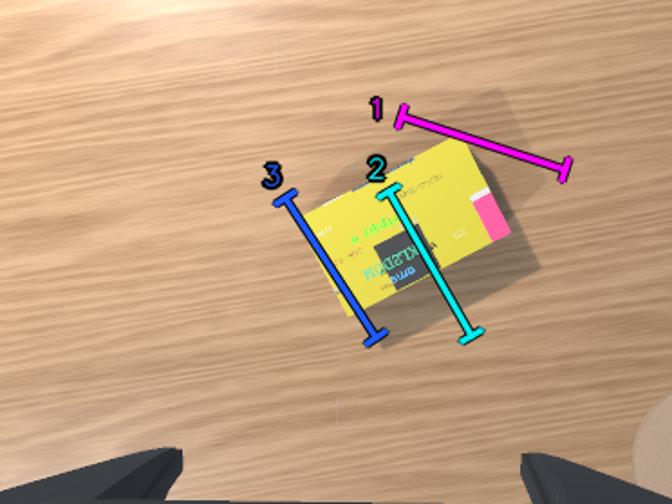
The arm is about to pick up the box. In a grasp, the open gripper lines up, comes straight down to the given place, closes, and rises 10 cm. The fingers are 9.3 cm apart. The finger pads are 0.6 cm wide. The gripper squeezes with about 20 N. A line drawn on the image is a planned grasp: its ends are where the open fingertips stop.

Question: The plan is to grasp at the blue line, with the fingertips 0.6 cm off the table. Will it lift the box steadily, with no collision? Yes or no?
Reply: Yes
